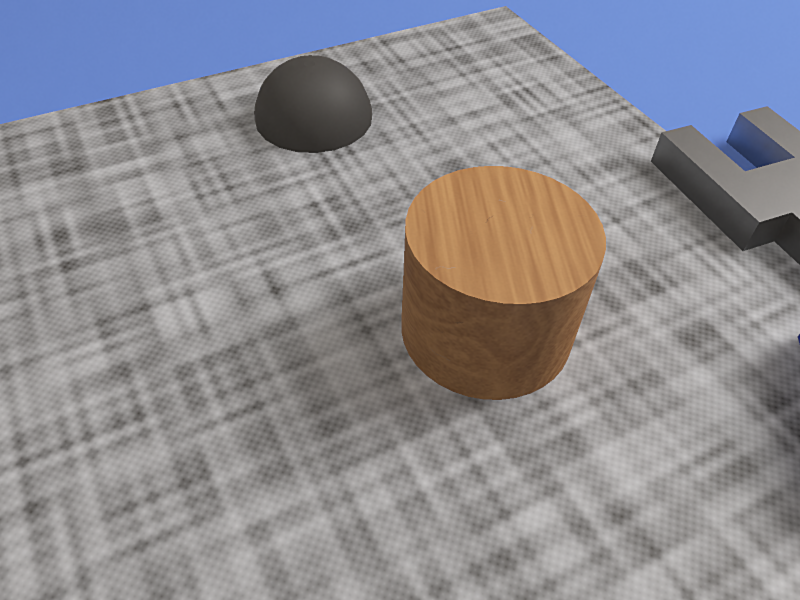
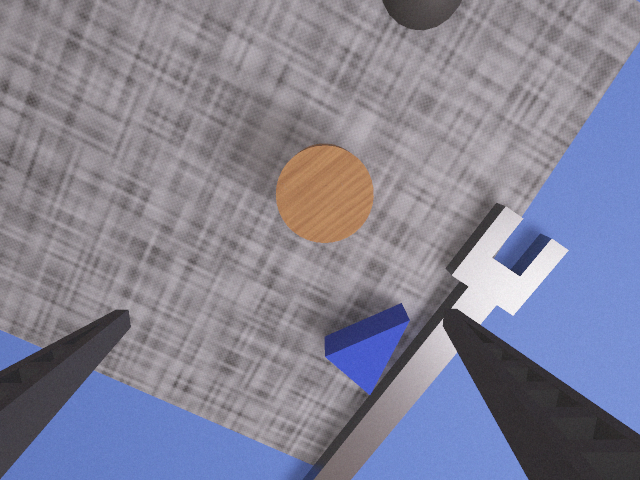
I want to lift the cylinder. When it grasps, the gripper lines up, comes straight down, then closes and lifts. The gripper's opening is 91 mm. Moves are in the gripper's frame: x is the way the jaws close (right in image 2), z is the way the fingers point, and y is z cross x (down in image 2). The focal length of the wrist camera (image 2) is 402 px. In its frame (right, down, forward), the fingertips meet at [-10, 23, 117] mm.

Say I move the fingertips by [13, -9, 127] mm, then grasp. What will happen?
It's held firmly, and lifts cleanly.

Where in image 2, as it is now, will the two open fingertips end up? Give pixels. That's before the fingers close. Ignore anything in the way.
[248, 207] and [402, 206]

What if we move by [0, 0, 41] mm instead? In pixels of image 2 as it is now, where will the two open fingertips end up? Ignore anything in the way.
[177, 271] and [412, 270]

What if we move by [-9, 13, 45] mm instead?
[162, 297] and [386, 297]
